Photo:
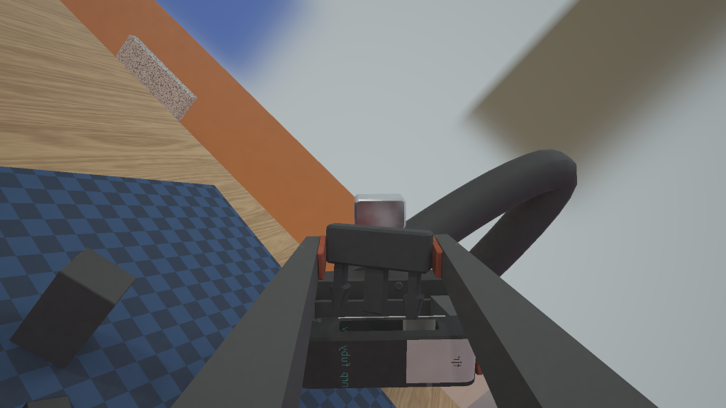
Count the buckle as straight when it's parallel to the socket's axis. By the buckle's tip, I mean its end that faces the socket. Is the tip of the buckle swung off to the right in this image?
No.
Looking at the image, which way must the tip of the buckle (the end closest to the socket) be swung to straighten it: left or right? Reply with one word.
right
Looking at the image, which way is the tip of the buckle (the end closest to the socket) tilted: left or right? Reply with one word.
left
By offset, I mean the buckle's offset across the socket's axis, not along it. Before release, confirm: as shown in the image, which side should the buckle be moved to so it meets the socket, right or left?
Right
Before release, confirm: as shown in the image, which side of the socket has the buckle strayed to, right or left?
Left
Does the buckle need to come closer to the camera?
Yes.
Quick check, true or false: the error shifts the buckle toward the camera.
False
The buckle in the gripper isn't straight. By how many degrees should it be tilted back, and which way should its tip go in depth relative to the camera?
11.4°, tip away from the camera
